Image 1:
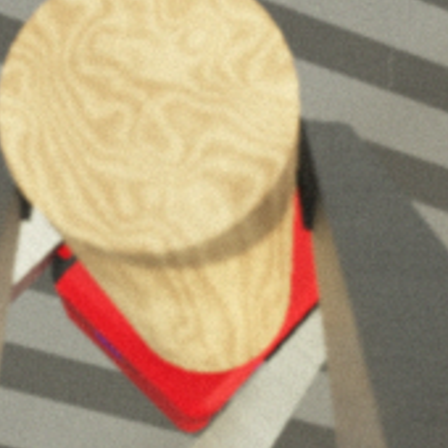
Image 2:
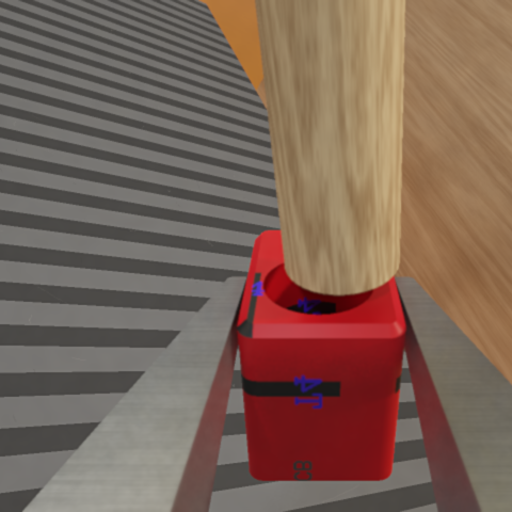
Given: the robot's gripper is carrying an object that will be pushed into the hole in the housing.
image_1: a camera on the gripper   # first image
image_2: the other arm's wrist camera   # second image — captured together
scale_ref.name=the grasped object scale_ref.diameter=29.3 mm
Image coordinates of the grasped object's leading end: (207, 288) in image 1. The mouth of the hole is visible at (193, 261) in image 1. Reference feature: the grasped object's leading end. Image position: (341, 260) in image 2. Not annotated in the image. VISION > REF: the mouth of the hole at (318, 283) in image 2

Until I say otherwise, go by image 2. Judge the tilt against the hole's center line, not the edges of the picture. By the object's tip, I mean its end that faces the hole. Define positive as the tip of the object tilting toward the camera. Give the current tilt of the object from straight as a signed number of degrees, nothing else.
-4
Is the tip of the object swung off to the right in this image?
Yes.
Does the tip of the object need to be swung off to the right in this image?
No.
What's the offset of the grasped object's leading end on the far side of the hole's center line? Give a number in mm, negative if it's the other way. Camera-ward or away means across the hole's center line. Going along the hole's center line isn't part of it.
-3
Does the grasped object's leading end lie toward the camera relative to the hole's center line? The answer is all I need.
yes
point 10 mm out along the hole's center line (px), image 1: (195, 252)
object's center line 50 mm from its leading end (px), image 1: (191, 238)
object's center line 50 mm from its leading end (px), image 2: (332, 58)
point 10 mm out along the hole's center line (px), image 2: (318, 250)
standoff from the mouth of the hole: 9 mm
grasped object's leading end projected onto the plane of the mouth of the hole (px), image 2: (341, 288)
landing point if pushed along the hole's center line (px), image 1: (205, 295)
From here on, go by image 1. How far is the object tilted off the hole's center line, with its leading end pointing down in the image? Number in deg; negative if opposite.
0
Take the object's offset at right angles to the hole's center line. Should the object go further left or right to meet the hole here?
left
